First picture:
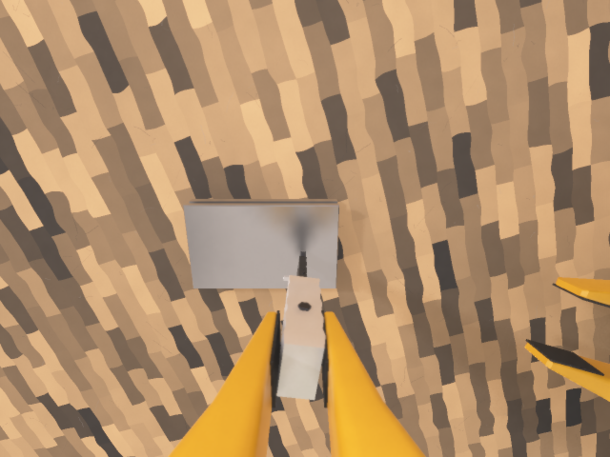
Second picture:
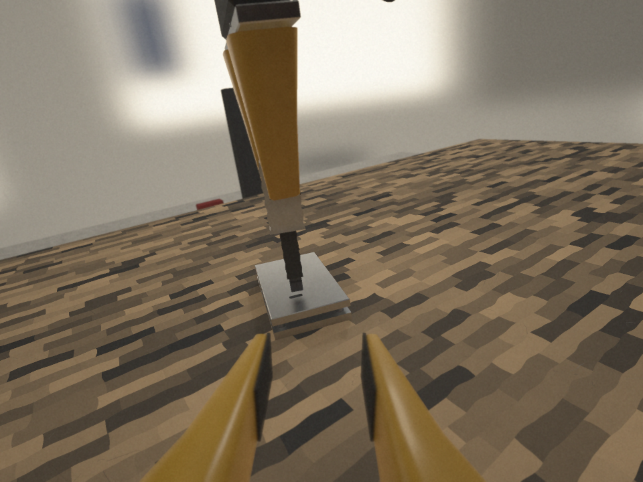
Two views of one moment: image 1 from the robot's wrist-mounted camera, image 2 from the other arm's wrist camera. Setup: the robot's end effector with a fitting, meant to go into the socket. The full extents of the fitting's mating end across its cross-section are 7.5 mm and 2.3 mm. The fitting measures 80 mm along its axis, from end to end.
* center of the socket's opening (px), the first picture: (303, 258)
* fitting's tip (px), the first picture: (301, 258)
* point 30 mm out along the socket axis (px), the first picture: (302, 285)
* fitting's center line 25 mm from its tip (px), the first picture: (301, 281)
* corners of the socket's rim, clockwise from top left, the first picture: (300, 250), (306, 250), (306, 265), (300, 265)
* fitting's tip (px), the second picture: (297, 290)
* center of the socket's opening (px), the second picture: (295, 296)
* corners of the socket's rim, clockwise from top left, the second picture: (288, 296), (301, 293), (303, 295), (289, 299)
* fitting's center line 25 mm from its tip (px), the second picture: (291, 253)
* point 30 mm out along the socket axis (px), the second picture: (288, 251)
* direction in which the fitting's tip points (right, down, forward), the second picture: [0.11, 0.92, 0.37]
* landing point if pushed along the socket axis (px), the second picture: (297, 295)
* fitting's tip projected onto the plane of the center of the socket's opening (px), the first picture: (301, 255)
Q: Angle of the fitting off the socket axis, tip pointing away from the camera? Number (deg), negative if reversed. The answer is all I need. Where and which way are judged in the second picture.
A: 0
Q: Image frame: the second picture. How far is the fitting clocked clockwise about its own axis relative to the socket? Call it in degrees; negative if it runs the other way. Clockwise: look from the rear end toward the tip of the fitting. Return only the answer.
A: 8
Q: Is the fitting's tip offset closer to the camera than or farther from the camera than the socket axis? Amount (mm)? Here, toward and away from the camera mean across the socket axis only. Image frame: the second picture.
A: 0.9 mm farther
